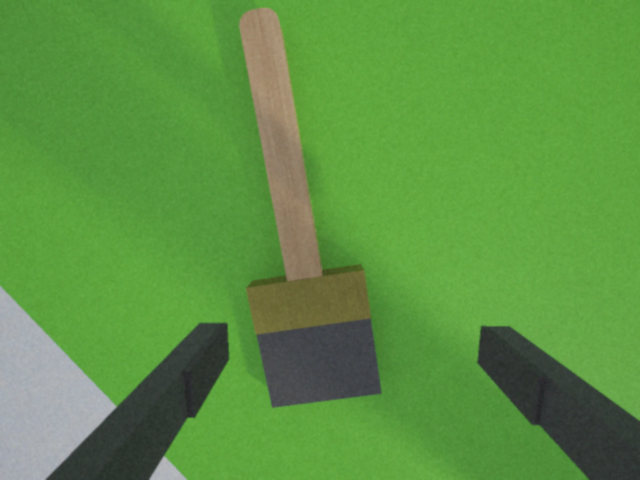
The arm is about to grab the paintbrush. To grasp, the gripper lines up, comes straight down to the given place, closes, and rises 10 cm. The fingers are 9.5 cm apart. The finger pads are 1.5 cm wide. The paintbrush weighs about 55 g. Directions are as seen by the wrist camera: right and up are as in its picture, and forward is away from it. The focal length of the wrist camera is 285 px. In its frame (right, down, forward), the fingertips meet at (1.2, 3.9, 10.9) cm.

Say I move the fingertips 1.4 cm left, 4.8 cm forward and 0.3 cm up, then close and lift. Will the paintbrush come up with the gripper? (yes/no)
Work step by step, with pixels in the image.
Open fingertips: (232, 305) and (404, 307)
Their height above the table: 0.4 cm
Way in: clear.
The fingers overlap it by 0.9 cm from their tips.
Width at the pads: 6.4 cm
Once gripped, the pads press on it about 10° from head-on.
Weight: about 55 g
Center of mass: (305, 274), 2.2 cm horizontally from the middle of where it's gripped
The pads can hold that.
Answer: yes

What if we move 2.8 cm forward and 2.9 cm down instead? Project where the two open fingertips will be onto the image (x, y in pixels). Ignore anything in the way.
(247, 380) and (445, 384)

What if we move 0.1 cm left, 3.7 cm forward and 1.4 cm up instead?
(250, 287) and (436, 289)

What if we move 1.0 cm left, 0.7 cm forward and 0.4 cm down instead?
(209, 343) and (443, 347)

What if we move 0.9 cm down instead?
(229, 363) and (478, 367)

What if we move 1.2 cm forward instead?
(238, 330) and (462, 333)

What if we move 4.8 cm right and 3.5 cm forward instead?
(345, 316) and (535, 318)

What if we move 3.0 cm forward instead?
(249, 319) and (444, 321)

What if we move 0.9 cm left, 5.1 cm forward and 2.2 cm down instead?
(242, 348) and (412, 350)
